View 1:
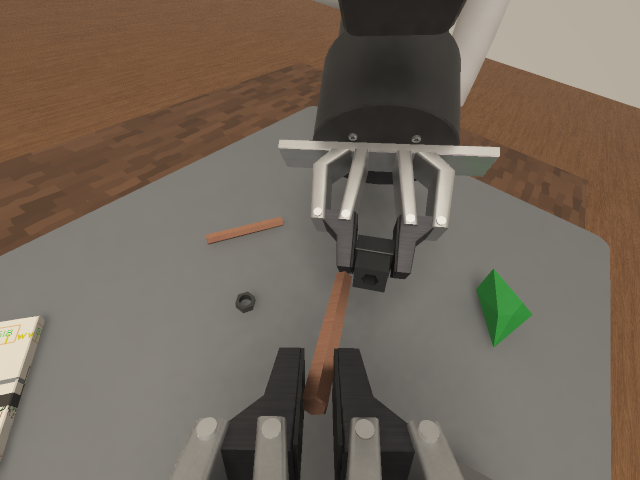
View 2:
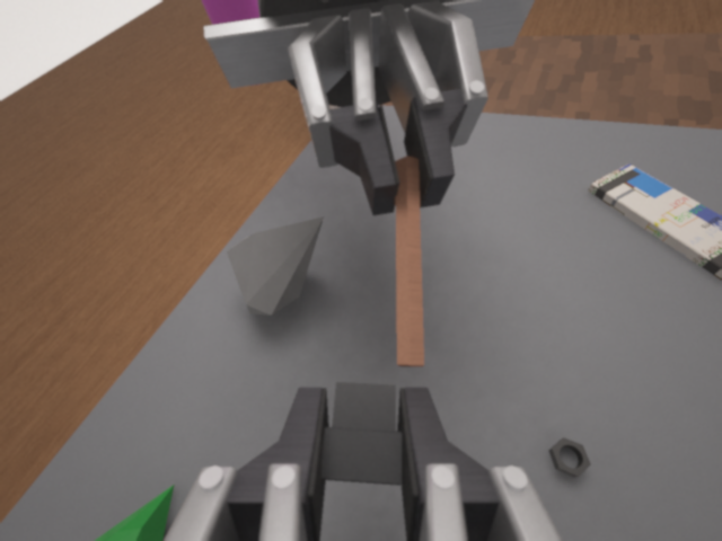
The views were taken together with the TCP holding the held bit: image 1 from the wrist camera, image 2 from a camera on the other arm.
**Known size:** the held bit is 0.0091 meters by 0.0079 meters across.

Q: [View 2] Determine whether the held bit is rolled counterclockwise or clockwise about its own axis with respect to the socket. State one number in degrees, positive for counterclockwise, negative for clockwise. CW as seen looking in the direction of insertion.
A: 24
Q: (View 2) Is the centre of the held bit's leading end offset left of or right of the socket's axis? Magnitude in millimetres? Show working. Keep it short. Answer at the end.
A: Tip at [410, 366], socket at [366, 388]
Gap along the axis ≈ 6.1 mm
Pushed straight in, it lands at [411, 387]
Its miss has a component of 44.2 px right
Scale that way ≈ 3.37 px/mm
Offset = 44.2 / 3.37 = 13.1 mm
Answer: right, 13.1 mm
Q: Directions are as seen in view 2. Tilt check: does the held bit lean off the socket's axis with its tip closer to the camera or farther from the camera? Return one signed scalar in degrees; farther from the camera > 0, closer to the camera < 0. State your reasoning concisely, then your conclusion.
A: Tip at [410, 366]
50 mm back along its center line: [407, 212]
If it were straight, that would be at [409, 231]
The difference has a component of 22.2 px closer to the camera
At about 1.76 px/mm, that's 22.2 / 1.76 = 12.6 mm
Its tail end leans asin(12.6 / 50) = 15° that way, so its tip points farther from the camera
Answer: 15
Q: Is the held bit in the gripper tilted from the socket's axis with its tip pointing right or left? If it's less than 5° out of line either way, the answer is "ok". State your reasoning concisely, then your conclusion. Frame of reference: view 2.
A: Tip at [410, 366]
50 mm back along its center line: [407, 212]
If it were straight, that would be at [409, 231]
The difference has a component of 3.6 px left
At about 2.84 px/mm, that's 3.6 / 2.84 = 1.3 mm
Its tail end leans asin(1.3 / 50) = 1° that way, so its tip points right
Answer: ok
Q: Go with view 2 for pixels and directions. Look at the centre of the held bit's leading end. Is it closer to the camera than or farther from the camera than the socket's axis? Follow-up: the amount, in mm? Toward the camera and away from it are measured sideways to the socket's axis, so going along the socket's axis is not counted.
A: closer, 4.7 mm
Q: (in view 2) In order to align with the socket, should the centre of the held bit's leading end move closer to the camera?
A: no
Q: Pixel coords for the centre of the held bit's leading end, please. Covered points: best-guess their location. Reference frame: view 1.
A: [343, 278]
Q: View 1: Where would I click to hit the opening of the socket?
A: [369, 280]
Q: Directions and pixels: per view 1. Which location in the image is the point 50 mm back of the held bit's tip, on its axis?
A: [325, 356]
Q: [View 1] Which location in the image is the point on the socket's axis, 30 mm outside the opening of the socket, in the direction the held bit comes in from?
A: [362, 330]
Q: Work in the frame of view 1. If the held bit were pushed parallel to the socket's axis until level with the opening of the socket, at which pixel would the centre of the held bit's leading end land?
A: [345, 269]
